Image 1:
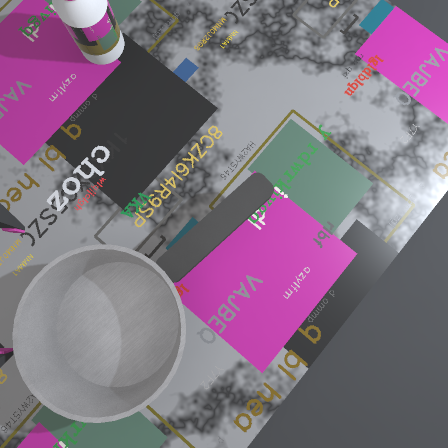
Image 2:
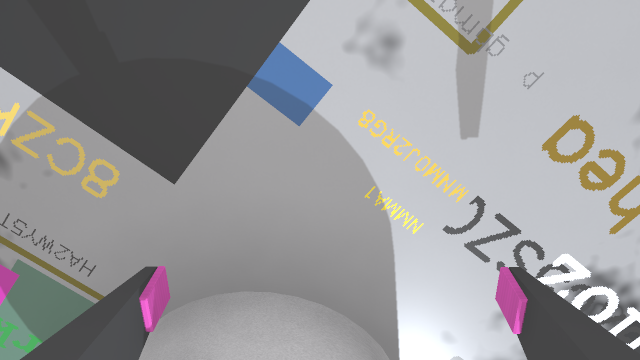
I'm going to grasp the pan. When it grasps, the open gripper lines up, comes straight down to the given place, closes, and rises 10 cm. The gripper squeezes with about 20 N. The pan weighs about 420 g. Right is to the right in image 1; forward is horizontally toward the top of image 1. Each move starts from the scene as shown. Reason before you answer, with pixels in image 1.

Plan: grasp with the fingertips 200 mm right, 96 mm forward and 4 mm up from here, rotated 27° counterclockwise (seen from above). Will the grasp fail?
Open fingertips: (242, 122) and (291, 218)
Their height above the table: 31 mm
Way in: clear.
The fingers overlap it by 16 mm from their tips.
They only catch its edge, so the first finger pushes it aside.
Answer: Yes

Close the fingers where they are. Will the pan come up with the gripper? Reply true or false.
Open fingertips: (7, 347) and (18, 232)
Their height above the table: 27 mm
Way in: clear.
Between the pads: nothing. They close 11 mm to the side of it.
Answer: false
